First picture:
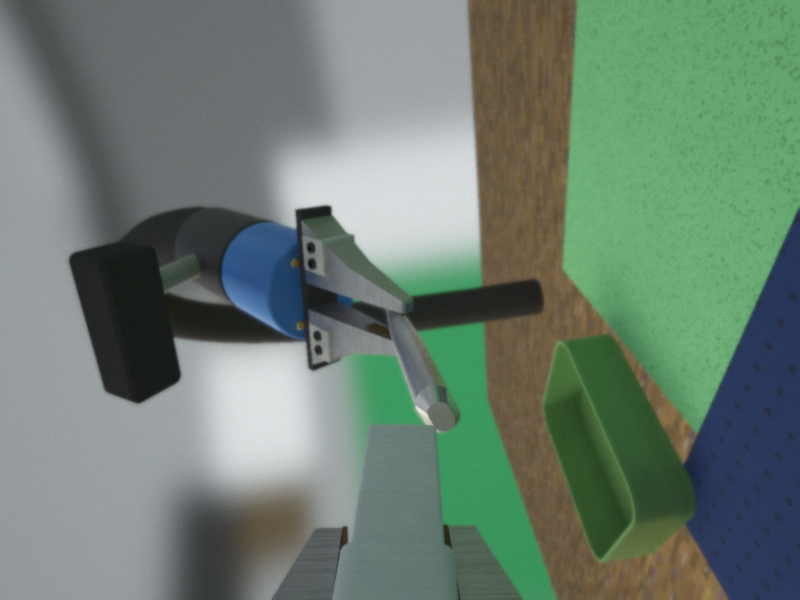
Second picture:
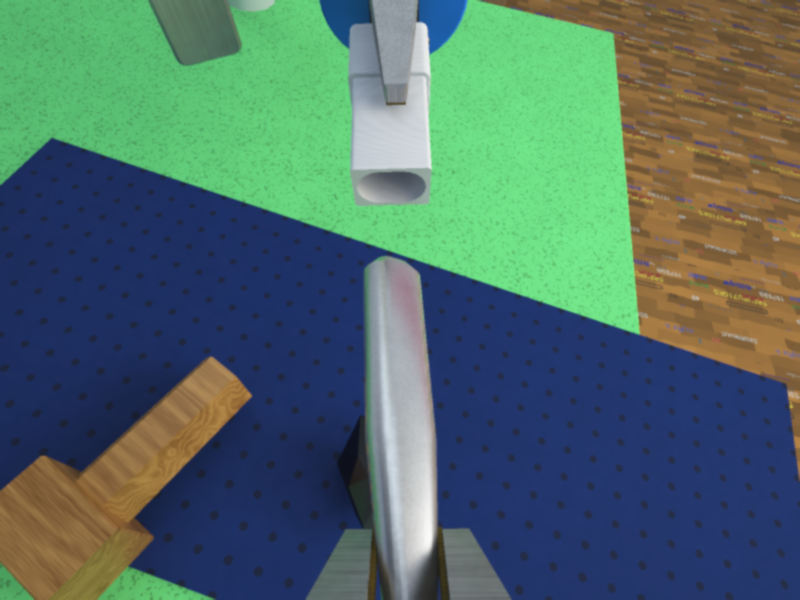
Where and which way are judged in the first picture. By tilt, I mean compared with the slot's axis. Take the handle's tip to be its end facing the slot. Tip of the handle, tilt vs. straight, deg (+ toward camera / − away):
1.7°
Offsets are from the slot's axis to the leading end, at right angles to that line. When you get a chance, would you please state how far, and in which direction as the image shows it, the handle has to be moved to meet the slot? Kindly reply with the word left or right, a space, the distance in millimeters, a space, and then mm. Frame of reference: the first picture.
left 10.7 mm
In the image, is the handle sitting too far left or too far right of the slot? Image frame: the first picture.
Right
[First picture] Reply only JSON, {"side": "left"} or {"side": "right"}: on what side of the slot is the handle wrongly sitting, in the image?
{"side": "right"}
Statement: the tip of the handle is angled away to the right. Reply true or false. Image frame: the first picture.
true
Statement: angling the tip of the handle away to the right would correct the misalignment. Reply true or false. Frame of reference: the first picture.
false
